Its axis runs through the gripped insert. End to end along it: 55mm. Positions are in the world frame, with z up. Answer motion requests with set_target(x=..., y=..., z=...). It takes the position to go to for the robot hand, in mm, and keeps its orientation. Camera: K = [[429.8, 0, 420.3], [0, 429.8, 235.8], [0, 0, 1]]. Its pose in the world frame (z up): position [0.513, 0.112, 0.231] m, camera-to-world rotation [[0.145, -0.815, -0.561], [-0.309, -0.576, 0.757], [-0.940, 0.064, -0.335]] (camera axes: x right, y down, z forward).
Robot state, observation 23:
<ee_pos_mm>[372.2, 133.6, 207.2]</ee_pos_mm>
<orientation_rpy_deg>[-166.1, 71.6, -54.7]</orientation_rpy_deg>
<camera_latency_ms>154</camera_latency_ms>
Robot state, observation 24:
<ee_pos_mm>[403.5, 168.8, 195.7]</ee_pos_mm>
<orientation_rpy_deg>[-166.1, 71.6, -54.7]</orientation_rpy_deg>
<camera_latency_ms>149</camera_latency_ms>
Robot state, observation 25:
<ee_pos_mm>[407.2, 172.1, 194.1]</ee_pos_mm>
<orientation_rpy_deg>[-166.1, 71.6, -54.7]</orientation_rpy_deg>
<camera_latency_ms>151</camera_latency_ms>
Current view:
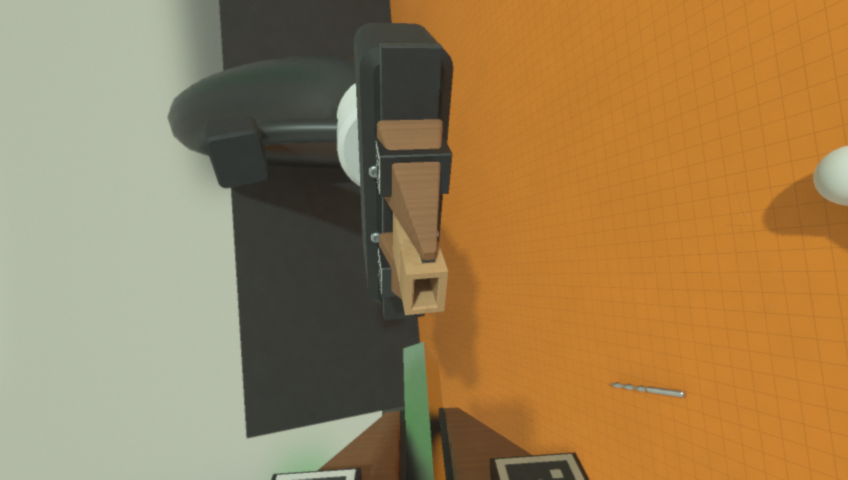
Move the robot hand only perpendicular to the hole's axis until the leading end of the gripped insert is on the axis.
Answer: set_target(x=415.0, y=171.5, z=190.2)
